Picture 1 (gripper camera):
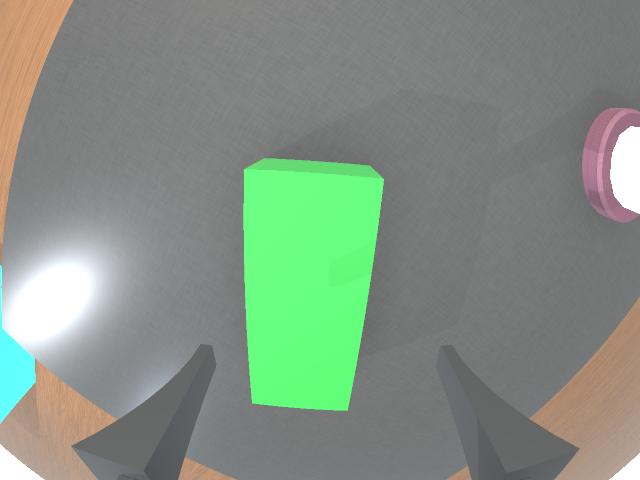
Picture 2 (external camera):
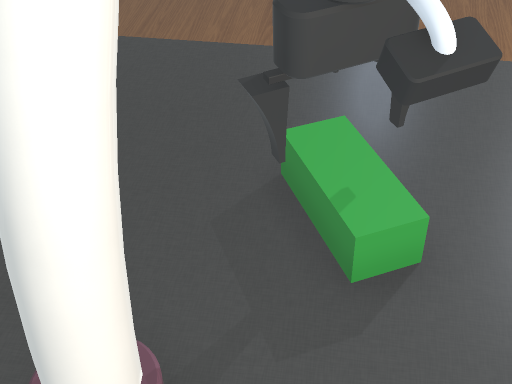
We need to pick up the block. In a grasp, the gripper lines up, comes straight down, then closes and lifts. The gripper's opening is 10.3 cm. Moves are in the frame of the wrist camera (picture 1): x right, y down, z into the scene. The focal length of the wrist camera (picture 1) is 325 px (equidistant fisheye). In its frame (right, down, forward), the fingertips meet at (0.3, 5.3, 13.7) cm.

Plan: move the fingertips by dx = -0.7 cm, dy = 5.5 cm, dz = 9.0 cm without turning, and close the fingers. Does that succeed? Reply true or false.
false
